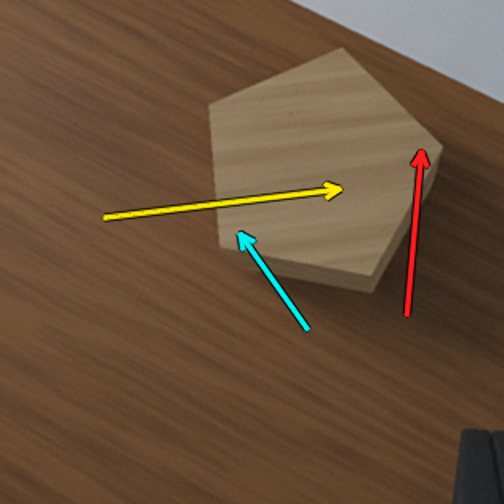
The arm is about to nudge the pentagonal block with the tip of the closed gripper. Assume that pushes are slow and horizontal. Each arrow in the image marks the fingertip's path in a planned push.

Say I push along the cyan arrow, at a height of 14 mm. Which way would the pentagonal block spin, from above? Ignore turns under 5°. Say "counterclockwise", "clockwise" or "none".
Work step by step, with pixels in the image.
The push goes from [307, 328] to [240, 234].
In the image, it goes mostly up.
The center of mass is at [322, 181]. Projected to the push's height, it's at [323, 185].
The push's line passes left of the center of mass.
Pushing up, left of the center of mass, turns it clockwise.
Answer: clockwise
